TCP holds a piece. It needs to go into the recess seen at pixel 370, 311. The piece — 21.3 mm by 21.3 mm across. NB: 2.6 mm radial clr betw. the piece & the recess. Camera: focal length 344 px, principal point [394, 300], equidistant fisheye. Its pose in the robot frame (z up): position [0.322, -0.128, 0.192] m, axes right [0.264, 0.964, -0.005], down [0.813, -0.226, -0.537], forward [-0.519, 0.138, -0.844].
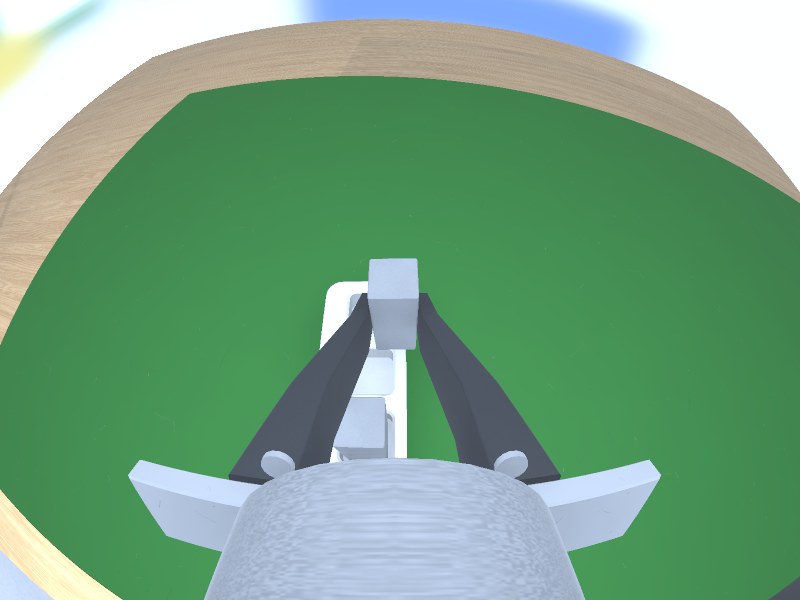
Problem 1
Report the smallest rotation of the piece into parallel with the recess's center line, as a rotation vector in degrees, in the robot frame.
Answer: [-1, 0, 0]
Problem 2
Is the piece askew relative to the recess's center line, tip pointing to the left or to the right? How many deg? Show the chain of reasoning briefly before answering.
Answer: Tip at [395, 332]
50 mm back along its center line: [393, 279]
If it were straight, that would be at [395, 278]
The difference has a component of 2.4 px to the left
At about 2.33 px/mm, that's 2.4 / 2.33 = 1.0 mm
Its rear end leans asin(1.0 / 50) = 1° that way, so its tip points to the right
Final answer: 1° right
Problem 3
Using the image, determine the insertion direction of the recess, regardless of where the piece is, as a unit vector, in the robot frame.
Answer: [0.00, 0.00, -1.00]
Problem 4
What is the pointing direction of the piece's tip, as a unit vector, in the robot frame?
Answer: [0.00, 0.02, -1.00]
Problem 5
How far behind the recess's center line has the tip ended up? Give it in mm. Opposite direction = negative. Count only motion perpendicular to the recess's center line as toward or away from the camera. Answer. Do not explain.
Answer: -17.9
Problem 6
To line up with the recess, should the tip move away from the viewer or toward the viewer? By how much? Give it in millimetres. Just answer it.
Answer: 17.9 mm away
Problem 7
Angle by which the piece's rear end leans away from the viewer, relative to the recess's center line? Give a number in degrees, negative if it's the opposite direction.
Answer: 0
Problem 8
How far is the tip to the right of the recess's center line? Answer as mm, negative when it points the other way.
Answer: 13.4
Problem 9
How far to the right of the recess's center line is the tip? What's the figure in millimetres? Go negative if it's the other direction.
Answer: 13.4
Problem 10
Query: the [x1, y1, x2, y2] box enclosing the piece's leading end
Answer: [376, 315, 415, 350]
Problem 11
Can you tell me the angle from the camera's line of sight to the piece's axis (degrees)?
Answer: 27
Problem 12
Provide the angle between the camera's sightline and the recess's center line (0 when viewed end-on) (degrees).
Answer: 31
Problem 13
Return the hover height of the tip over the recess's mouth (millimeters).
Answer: 5.1
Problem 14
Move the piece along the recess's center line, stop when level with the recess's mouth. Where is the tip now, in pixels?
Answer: [395, 336]
